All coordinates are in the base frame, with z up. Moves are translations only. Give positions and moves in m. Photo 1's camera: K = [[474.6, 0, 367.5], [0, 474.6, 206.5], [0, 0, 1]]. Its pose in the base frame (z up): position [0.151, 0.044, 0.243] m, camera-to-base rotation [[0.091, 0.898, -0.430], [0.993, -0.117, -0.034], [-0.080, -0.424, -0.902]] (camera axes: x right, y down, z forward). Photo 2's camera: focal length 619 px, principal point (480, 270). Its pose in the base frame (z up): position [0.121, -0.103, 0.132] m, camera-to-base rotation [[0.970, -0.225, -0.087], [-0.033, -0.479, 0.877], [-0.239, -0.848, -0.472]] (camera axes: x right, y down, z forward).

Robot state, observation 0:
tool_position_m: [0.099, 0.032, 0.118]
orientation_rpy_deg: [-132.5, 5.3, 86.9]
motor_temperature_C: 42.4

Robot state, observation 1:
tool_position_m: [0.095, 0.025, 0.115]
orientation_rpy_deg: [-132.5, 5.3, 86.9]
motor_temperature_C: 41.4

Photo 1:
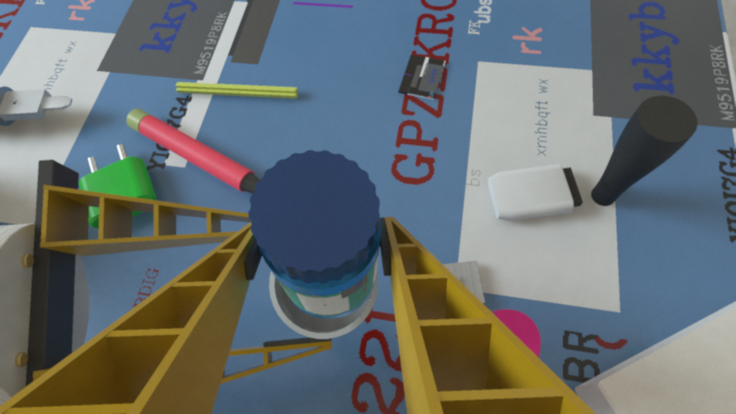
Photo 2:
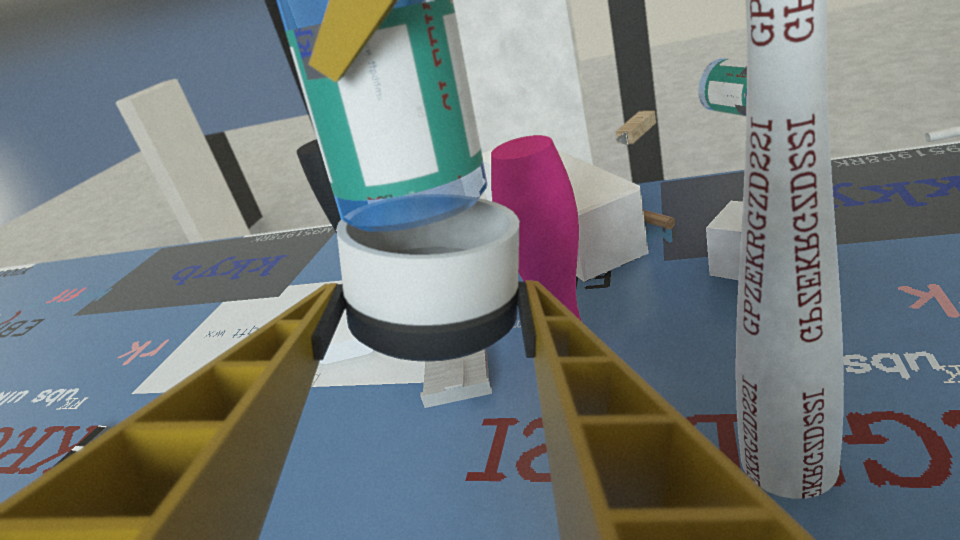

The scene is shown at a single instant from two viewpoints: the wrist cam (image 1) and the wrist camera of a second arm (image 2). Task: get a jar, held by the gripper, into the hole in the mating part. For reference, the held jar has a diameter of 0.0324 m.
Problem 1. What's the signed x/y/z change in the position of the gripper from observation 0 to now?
[-0.004, -0.007, -0.003]
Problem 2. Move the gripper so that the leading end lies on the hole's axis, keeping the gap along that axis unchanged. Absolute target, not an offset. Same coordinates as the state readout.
[0.098, 0.022, 0.115]
